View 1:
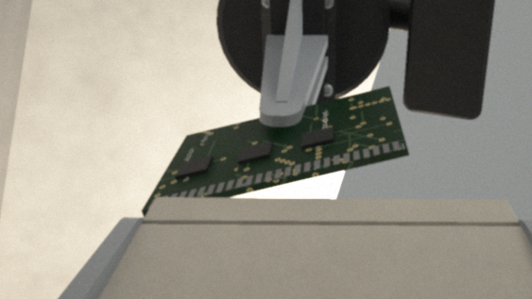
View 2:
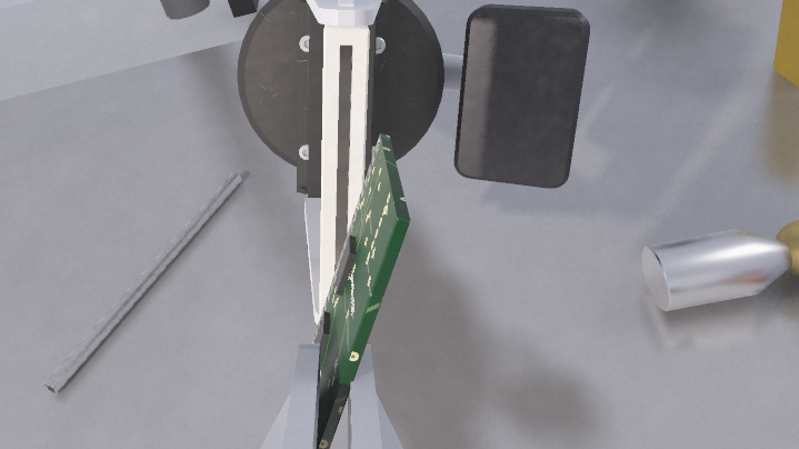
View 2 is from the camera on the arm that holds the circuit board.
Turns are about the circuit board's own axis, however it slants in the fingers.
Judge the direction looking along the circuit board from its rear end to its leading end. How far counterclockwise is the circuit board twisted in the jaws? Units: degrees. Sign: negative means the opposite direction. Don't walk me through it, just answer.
-15
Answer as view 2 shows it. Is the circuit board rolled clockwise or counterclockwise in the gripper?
Clockwise
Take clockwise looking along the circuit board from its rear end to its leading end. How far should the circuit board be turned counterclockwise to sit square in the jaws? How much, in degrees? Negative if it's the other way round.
15
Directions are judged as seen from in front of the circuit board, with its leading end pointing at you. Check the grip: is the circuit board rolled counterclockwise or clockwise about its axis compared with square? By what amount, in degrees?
Counterclockwise, 15°
